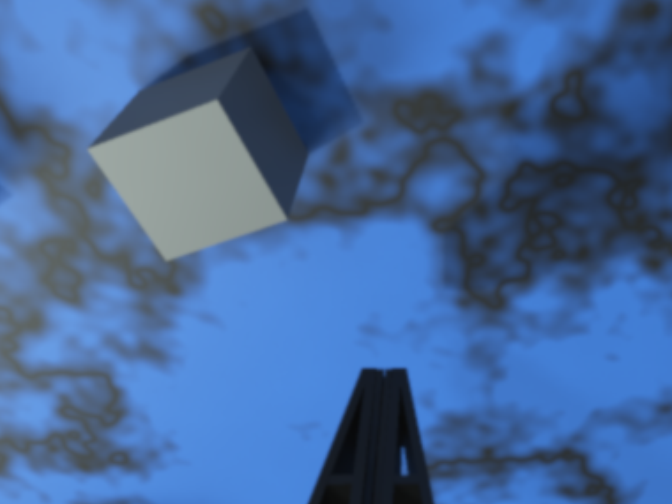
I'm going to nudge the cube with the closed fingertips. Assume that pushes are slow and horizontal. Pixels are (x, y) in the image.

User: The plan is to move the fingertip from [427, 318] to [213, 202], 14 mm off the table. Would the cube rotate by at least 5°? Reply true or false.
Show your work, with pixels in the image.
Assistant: In the image, it goes mostly left.
The center of mass is at [209, 151]. Projected to the push's height, it's at [207, 156].
The push's line passes below the center of mass.
Pushing left, below the center of mass, turns it clockwise.
Answer: true
